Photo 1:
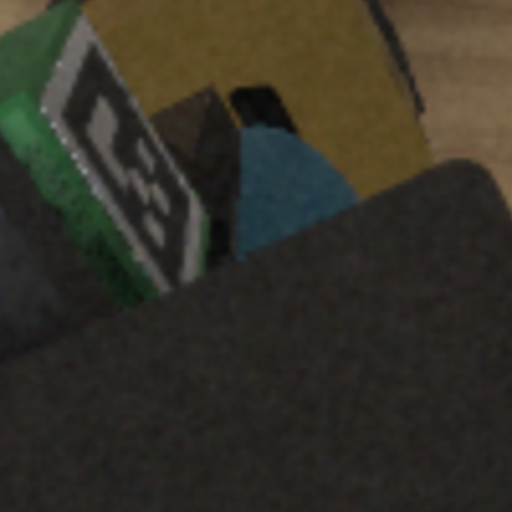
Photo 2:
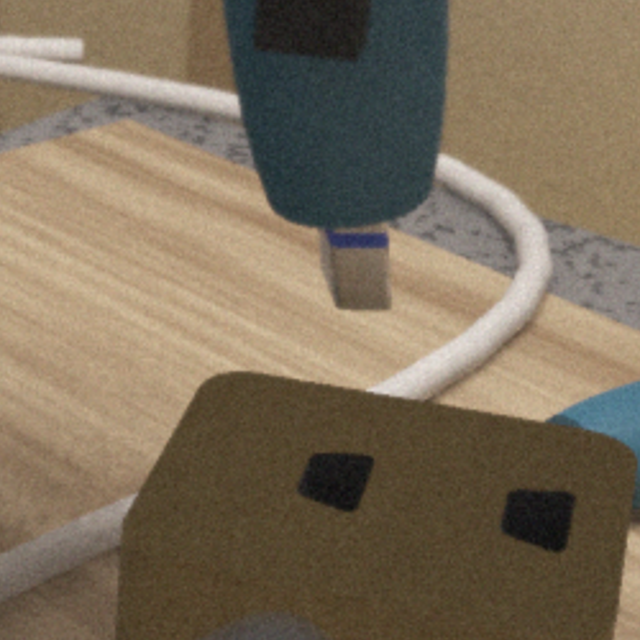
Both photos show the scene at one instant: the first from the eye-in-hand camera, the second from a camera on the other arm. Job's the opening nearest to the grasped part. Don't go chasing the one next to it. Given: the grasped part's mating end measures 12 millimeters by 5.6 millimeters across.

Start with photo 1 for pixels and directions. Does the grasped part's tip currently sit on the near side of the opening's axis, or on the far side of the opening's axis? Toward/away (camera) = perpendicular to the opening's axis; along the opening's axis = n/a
Near side
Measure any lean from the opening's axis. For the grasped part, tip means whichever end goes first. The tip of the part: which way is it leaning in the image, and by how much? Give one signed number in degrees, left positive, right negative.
3°
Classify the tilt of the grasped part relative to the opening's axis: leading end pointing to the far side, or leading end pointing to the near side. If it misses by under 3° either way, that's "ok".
Far side
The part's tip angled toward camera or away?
away
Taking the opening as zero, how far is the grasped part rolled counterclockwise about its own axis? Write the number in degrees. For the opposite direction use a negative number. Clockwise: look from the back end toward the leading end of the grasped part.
21
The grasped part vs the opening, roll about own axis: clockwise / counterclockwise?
Counterclockwise
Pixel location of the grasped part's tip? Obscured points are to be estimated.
[252, 173]
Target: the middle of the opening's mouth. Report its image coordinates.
[266, 120]
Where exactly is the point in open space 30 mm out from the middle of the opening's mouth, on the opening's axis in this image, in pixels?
[268, 211]
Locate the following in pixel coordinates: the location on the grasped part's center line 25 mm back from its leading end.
[263, 227]
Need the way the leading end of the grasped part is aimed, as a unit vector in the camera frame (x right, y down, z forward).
[-0.05, -0.09, 0.99]
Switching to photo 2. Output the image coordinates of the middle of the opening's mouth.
[334, 478]
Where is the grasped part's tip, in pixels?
[354, 286]
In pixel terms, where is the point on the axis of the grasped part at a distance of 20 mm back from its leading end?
[342, 112]
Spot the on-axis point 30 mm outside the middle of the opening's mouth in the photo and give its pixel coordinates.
[363, 229]
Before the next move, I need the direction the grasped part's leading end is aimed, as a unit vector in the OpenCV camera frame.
[0.17, 0.84, 0.52]
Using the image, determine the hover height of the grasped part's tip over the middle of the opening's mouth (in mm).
25.0 mm
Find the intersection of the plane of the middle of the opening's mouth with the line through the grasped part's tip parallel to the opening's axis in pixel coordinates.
[330, 494]
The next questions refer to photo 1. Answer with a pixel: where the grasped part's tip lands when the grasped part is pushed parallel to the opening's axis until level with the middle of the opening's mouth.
[253, 101]
